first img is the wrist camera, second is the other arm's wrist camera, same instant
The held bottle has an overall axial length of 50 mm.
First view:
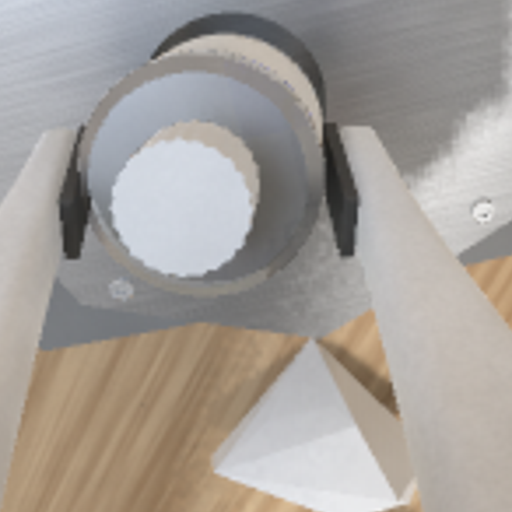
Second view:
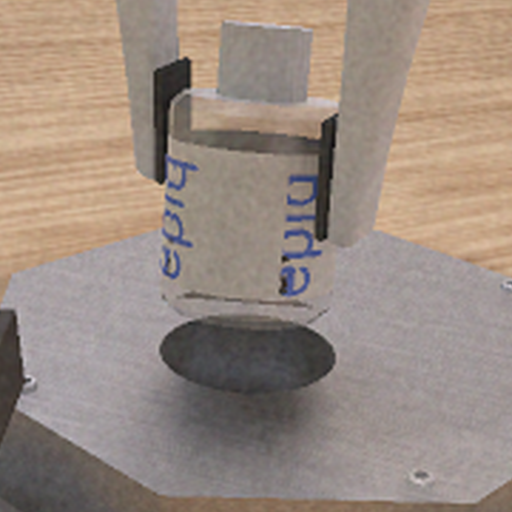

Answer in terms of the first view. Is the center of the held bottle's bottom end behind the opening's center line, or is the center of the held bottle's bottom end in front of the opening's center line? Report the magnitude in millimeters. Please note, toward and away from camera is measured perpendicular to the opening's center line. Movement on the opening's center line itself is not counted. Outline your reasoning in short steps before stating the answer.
The first view: leading end at (227, 127), opening at (232, 104)
The second view: leading end at (244, 308), opening at (248, 351)
Let g be the gap along the axis, d the offset away from the first view's camera, and s the offset to the right in the first view
s ≈ -0.5 mm
In the first view it looks 3.8 mm out along the axis: 0.31 g + 0.95 d = 3.8
In the second view it looks 7.7 mm out along the axis: 0.89 g - 0.35 d - 0.28 s = 7.7
Solving: g = 8.9 mm, d = 1.1 mm
Answer: behind, 1.1 mm
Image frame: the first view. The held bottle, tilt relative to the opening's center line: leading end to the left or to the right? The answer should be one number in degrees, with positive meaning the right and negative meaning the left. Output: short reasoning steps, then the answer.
Leading end at (227, 127)
30 mm back along its center line: (204, 168)
If it were straight, that would be at (221, 202)
The difference has a component of 19.6 px to the left
At about 7.59 px/mm, that's 19.6 / 7.59 = 2.6 mm
Its back end leans asin(2.6 / 30) = 5° that way, so its leading end points to the right
Answer: 5
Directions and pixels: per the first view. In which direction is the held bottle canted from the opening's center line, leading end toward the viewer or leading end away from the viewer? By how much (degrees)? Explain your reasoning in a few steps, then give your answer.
Leading end at (227, 127)
30 mm back along its center line: (204, 168)
If it were straight, that would be at (221, 202)
The difference has a component of 31.0 px toward the viewer
At about 6.98 px/mm, that's 31.0 / 6.98 = 4.4 mm
Its back end leans asin(4.4 / 30) = 8° that way, so its leading end points away from the viewer
Answer: away, 8°
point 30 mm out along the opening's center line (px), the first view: (227, 169)
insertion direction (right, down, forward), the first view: [0.07, -0.38, 0.92]
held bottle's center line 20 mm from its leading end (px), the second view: (253, 199)
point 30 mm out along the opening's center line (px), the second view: (256, 197)
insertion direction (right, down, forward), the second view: [-0.06, 0.89, 0.46]
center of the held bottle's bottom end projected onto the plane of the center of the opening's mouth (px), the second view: (242, 352)
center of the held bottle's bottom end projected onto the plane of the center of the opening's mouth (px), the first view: (229, 110)
